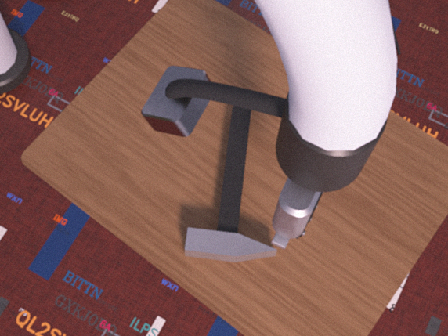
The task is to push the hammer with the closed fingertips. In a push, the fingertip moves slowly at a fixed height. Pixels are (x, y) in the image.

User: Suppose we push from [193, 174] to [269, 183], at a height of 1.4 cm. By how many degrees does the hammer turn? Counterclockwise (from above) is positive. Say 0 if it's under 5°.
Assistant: -42
